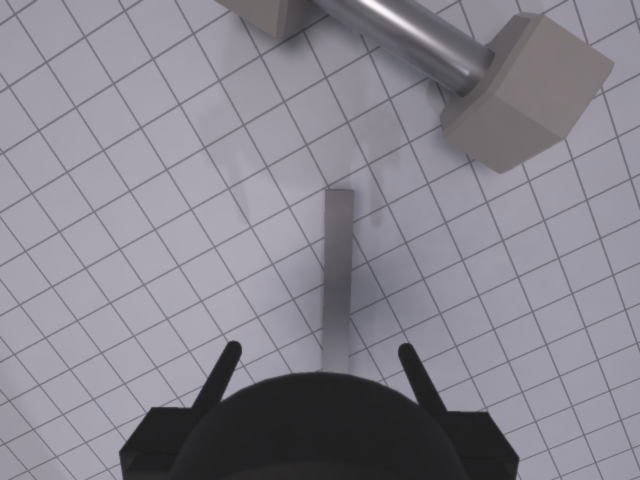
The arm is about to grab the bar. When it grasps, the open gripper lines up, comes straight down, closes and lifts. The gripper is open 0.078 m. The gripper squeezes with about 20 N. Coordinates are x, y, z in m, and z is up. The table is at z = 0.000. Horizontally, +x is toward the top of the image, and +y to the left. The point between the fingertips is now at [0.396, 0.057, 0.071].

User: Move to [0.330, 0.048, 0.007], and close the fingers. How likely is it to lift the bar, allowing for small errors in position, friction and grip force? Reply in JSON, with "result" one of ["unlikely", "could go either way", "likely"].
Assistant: {"result": "likely"}

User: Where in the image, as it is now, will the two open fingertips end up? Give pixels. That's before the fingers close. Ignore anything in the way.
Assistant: [280, 381] and [384, 382]

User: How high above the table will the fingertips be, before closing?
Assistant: 0.007 m

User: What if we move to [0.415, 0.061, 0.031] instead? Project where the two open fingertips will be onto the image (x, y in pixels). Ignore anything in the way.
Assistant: [250, 285] and [376, 287]

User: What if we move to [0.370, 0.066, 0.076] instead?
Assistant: [223, 400] and [377, 403]

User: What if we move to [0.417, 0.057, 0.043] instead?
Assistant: [253, 290] and [387, 291]

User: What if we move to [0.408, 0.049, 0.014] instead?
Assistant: [274, 286] and [389, 287]

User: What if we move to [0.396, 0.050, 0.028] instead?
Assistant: [269, 311] and [390, 313]

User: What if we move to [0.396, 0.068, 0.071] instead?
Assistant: [220, 348] and [374, 350]
